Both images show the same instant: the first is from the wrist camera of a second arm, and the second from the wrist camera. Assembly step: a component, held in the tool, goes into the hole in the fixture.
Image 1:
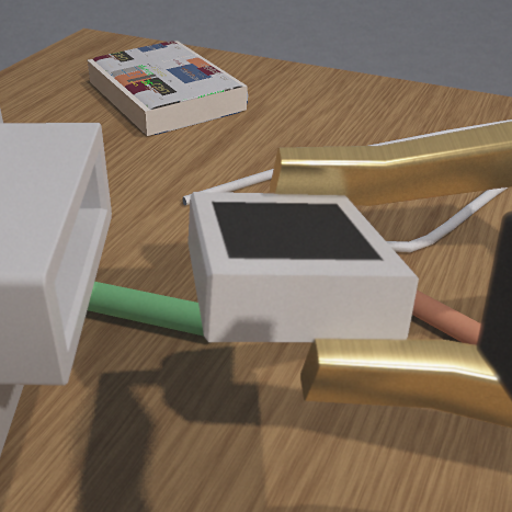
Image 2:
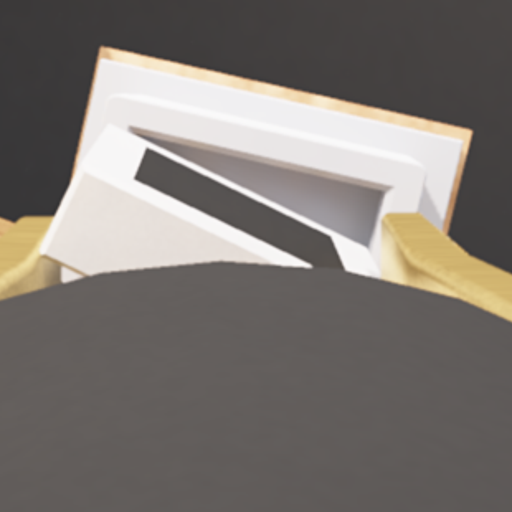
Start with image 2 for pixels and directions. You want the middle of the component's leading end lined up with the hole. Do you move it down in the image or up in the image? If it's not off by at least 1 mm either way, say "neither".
Up
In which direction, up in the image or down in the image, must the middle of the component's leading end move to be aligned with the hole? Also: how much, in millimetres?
1 mm up
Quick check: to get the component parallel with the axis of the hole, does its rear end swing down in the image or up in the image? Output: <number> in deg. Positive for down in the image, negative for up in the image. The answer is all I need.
-6
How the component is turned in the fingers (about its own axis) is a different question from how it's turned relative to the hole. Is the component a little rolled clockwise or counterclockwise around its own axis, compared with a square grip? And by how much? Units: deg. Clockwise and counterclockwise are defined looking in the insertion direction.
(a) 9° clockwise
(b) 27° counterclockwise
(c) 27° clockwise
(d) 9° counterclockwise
c
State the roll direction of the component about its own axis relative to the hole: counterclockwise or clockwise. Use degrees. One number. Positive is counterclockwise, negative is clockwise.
-14
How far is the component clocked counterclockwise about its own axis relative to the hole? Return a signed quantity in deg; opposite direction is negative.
-14
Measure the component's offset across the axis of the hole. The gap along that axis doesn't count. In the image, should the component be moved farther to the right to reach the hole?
Yes
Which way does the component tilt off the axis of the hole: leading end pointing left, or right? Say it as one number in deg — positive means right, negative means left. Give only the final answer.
-5
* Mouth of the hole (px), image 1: [85, 240]
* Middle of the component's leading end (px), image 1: [196, 256]
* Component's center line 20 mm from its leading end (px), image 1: [279, 258]
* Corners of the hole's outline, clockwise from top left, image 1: [99, 156], [106, 208], [68, 342], [57, 283]
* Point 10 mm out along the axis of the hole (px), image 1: [126, 240]
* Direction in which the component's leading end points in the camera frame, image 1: [-1.00, -0.01, -0.06]
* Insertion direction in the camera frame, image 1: [-1.00, -0.01, 0.08]
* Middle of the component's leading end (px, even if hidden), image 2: [220, 222]
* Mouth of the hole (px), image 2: [250, 201]
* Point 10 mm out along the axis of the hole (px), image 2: [247, 206]
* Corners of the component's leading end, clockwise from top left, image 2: [111, 129], [359, 249], [325, 313], [80, 195]
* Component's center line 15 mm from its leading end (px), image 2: [220, 242]
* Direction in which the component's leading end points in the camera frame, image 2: [0.00, -0.15, 0.99]
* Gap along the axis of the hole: 27 mm
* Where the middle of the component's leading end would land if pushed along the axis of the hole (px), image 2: [231, 208]
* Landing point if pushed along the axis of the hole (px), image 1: [84, 256]
